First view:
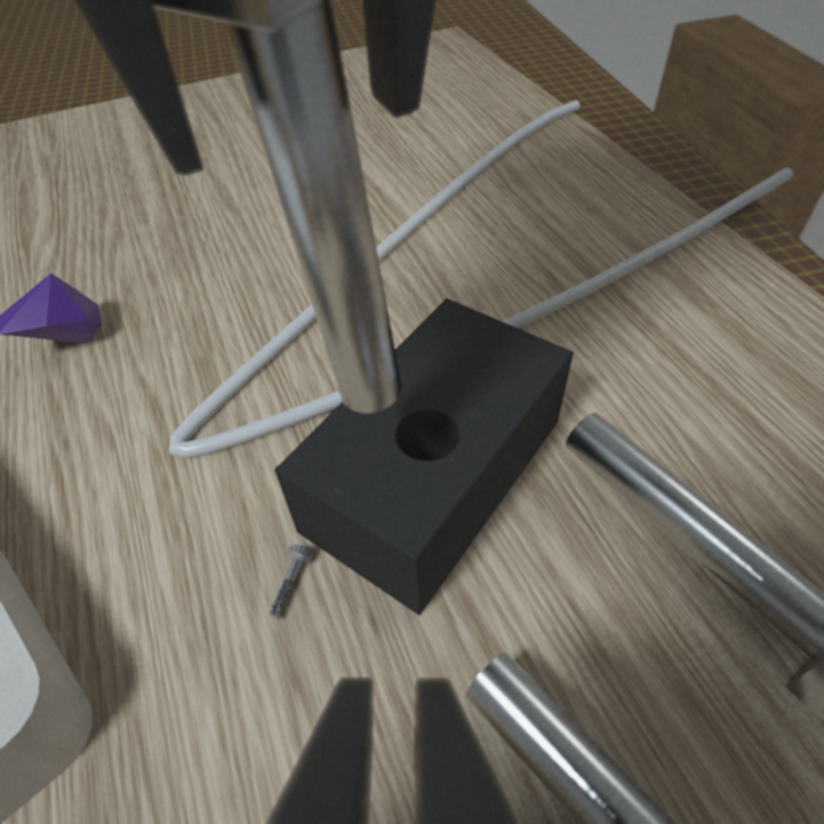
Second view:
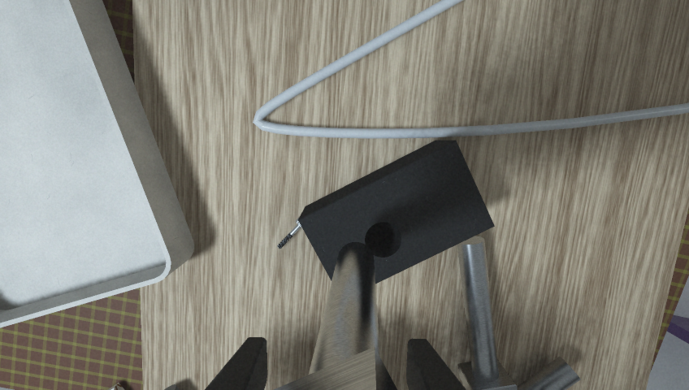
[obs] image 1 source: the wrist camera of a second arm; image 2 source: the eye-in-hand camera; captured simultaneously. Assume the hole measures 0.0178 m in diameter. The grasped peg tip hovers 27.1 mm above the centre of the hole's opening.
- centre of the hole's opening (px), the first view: (427, 434)
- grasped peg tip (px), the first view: (370, 388)
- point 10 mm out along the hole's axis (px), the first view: (426, 411)
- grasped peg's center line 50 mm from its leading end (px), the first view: (325, 203)
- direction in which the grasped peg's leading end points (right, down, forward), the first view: [0.11, 0.61, 0.79]
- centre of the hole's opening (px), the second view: (383, 239)
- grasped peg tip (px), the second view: (355, 259)
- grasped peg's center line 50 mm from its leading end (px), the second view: (349, 326)
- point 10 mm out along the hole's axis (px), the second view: (385, 246)
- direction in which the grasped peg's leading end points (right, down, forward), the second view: [0.06, -0.16, 0.99]
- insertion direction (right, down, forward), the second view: [-0.01, -0.16, 0.99]
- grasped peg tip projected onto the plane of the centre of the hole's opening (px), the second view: (353, 240)
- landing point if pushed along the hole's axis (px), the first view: (379, 455)
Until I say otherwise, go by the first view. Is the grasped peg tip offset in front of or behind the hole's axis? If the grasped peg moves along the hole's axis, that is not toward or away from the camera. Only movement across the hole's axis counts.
in front
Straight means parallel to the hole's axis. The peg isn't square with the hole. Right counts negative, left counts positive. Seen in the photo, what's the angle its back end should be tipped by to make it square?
-4°
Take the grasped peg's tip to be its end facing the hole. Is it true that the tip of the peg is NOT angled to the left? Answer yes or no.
yes
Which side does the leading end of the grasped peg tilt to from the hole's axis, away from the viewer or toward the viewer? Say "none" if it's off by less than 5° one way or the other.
none
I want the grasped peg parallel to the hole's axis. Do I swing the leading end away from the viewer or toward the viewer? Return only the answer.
toward
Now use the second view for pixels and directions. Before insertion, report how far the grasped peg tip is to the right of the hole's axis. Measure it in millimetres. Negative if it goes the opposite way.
-14
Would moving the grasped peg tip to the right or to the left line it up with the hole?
right
